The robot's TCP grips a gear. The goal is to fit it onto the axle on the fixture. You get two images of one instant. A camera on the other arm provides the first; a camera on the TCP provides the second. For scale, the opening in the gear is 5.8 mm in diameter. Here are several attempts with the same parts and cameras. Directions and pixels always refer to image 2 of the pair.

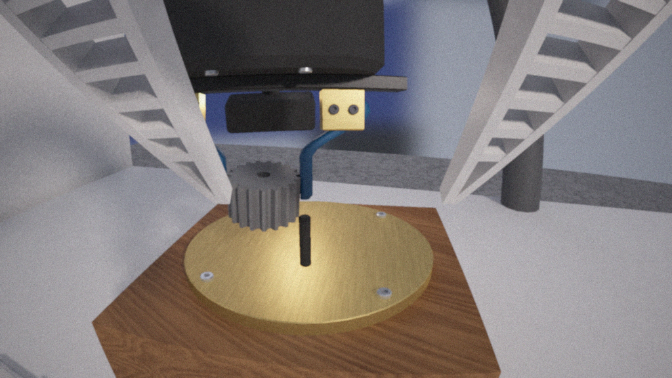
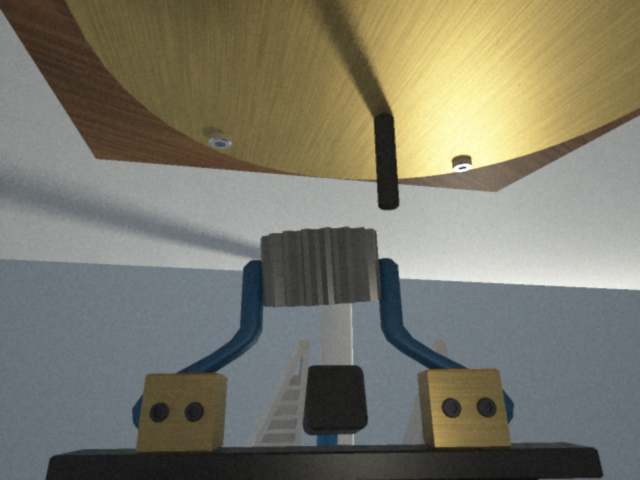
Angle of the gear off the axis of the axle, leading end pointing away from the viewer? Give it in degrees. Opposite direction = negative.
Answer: -8.3
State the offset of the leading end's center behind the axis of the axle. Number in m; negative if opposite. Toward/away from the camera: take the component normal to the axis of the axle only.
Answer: 0.0051
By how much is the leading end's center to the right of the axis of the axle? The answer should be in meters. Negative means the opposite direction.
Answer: -0.0189
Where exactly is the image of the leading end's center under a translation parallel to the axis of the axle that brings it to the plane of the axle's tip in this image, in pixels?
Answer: [318, 216]

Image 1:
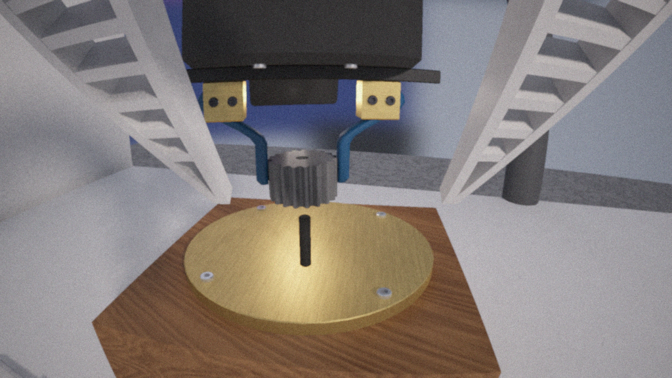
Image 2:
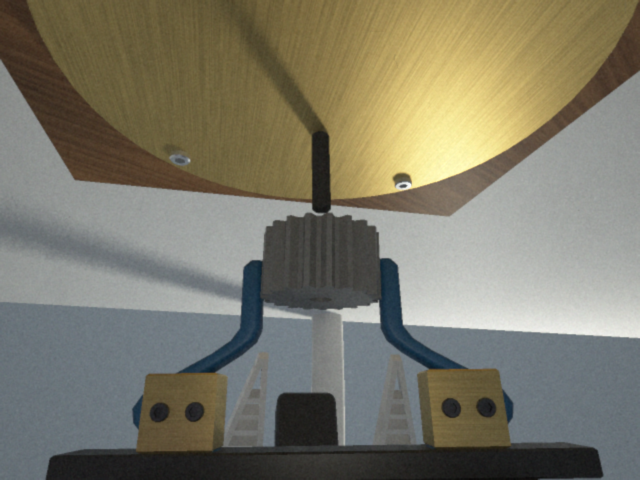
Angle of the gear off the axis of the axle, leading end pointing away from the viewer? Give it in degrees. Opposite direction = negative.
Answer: -1.4
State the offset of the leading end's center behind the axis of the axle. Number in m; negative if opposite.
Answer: -0.0033
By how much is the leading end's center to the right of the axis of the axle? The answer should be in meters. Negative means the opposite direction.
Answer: -0.0002
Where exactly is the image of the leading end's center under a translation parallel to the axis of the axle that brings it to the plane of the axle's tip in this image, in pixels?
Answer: [321, 205]
